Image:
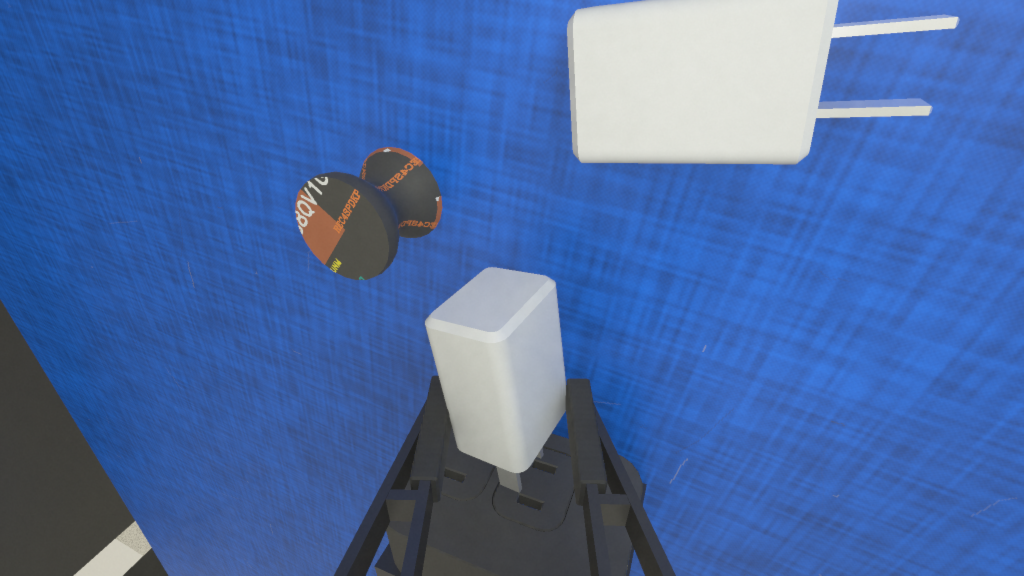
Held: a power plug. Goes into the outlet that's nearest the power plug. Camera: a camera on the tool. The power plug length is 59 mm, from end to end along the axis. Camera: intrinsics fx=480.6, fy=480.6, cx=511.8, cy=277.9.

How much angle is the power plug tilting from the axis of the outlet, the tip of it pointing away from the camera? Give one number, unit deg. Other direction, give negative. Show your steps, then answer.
If it were straight, the power plug would be seen about 37° from end-on
It's seen about 40° from end-on
Its rear end leans 40 - 37 = 3° farther from the camera, so its tip points closer to the camera
=> -3
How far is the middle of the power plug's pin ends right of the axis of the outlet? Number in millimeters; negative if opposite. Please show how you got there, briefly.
Tip at (522, 470), outlet at (537, 483)
Gap along the axis ≈ 7.0 mm
Pushed straight in, it lands at (522, 485)
Its miss has a component of 14.4 px left
Scale that way ≈ 3.38 px/mm
Offset = 14.4 / 3.38 = 4.3 mm
=> -4.3
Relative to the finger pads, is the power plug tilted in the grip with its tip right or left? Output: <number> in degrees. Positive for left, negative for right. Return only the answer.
-9
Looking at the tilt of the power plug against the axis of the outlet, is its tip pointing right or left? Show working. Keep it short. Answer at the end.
Tip at (522, 470)
50 mm back along its center line: (497, 327)
If it were straight, that would be at (520, 332)
The difference has a component of 23.7 px left
At about 4.22 px/mm, that's 23.7 / 4.22 = 5.6 mm
Its rear end leans asin(5.6 / 50) = 6° that way, so its tip points right
=> right
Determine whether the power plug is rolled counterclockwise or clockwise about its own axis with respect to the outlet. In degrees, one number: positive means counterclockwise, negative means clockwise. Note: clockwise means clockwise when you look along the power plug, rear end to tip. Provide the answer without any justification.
-8
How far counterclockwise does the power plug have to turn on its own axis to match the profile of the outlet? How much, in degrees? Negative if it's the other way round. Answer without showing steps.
+8
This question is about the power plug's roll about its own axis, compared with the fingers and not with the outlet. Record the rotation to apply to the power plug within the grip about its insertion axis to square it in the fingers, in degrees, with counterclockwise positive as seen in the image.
+30°
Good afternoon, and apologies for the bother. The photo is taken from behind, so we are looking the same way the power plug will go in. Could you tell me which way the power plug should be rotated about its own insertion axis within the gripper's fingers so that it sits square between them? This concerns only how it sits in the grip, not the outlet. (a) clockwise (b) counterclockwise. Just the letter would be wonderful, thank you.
b
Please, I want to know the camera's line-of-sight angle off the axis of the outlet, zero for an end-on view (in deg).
36 degrees
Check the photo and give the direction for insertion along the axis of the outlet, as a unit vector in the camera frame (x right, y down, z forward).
[0.02, 0.85, 0.52]
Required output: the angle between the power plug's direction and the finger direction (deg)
94 degrees
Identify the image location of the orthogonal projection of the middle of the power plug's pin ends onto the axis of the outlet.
(537, 468)
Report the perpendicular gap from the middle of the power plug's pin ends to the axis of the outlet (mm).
4.3 mm
